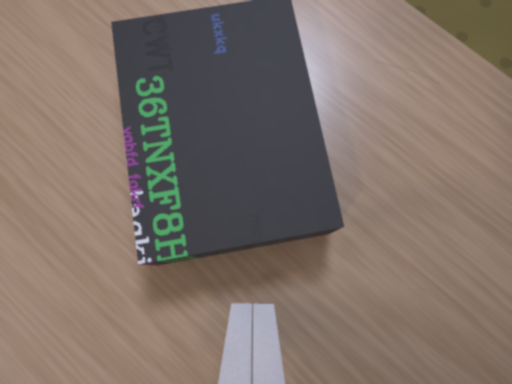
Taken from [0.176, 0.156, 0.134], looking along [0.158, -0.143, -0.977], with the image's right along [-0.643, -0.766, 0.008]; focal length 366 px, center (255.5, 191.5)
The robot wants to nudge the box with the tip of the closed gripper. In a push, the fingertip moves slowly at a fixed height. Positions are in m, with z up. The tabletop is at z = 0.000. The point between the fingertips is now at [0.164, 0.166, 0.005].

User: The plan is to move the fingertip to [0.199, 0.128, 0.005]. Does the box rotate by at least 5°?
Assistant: Yes

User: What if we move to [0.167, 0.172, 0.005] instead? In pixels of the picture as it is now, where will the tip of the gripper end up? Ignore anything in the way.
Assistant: [234, 326]
